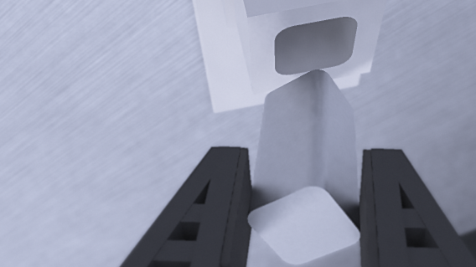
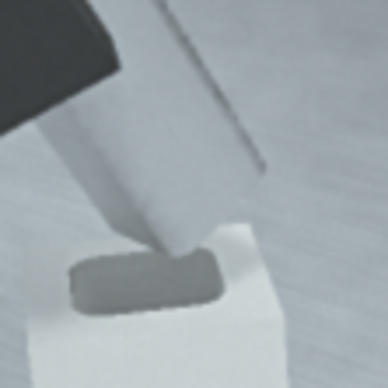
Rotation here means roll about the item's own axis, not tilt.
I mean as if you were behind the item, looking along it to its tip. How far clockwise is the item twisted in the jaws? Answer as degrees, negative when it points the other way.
-32

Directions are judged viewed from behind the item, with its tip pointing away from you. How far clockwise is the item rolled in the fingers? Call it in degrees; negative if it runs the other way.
-32

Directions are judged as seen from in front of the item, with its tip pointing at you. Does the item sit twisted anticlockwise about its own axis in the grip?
no

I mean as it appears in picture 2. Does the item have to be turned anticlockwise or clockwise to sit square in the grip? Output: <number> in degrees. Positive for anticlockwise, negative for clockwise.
-32

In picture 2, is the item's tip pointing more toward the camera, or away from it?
away
